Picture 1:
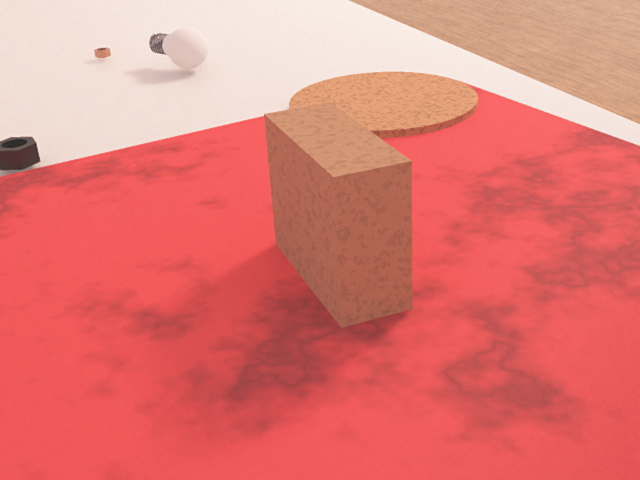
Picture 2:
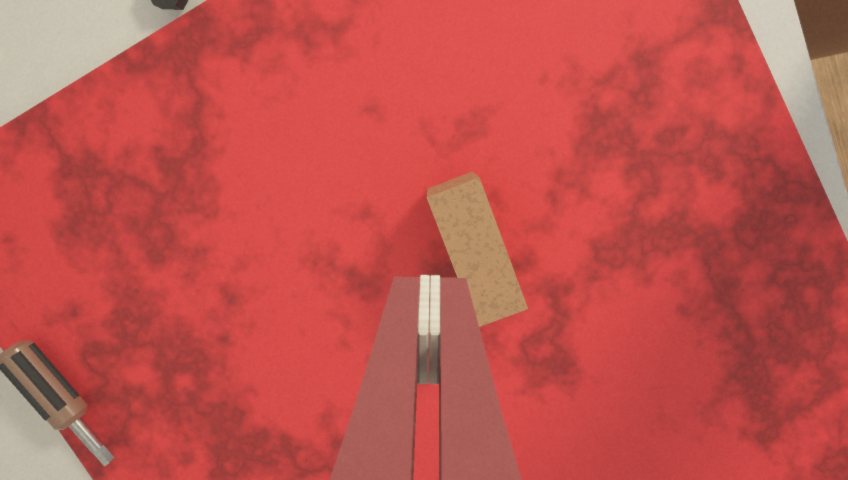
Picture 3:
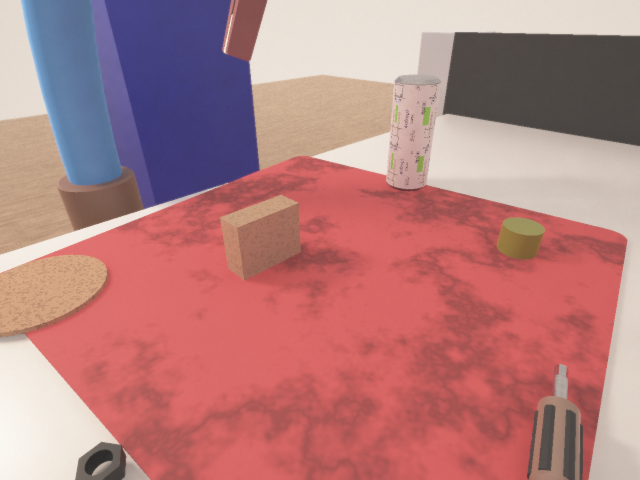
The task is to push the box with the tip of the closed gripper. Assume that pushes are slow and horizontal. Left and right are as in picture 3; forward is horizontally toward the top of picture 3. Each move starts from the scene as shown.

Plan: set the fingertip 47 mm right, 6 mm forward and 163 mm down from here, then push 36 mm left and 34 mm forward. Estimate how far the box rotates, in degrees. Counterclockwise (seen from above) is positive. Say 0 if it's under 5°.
39

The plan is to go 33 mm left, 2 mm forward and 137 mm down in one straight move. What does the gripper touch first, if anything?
The box

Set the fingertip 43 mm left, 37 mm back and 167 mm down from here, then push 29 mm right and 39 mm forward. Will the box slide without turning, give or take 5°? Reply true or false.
true

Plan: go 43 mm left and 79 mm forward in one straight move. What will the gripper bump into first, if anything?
Nothing

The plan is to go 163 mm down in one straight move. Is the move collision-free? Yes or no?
No

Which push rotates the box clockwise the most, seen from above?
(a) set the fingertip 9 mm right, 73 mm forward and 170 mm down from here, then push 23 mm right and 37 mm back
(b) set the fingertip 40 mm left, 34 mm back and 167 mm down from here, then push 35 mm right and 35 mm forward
(a)
